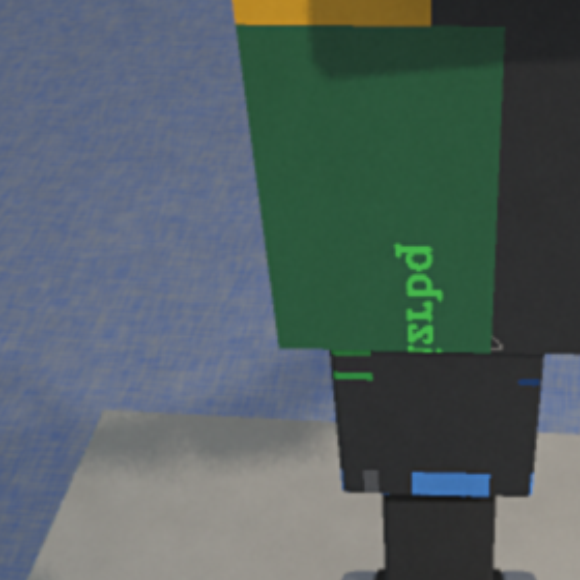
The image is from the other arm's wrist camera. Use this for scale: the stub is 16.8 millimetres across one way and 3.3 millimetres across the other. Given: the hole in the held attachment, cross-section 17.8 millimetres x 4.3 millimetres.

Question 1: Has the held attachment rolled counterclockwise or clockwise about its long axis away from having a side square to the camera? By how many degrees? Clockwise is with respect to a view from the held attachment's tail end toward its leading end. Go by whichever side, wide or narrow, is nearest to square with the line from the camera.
Clockwise, 2.3 deg

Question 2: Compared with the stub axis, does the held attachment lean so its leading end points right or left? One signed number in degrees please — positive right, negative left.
0.0

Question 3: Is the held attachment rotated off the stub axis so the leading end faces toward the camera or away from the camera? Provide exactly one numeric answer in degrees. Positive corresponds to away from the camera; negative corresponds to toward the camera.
8.4

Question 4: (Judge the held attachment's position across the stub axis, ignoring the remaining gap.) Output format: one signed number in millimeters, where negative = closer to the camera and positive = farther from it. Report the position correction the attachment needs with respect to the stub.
2.3

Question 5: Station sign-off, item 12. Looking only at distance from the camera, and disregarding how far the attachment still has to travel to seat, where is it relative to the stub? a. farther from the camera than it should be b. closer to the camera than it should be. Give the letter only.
b

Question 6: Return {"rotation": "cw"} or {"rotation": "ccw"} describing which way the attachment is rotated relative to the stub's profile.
{"rotation": "cw"}

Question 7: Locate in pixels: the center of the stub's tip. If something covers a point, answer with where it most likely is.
(439, 496)

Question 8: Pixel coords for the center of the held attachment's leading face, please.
(438, 467)

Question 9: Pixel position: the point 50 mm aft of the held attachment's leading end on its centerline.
(438, 95)

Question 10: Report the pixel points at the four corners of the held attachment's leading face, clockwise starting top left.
(351, 438), (528, 443), (532, 498), (341, 493)

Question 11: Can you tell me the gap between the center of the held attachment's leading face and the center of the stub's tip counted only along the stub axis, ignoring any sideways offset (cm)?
0.62 cm

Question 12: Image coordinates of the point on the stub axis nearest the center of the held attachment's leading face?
(439, 459)

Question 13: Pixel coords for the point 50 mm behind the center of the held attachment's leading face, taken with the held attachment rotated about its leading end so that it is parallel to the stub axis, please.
(438, 80)

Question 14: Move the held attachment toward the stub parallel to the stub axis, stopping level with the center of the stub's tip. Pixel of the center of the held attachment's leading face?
(438, 504)

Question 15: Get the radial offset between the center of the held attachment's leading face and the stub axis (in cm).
0.23 cm
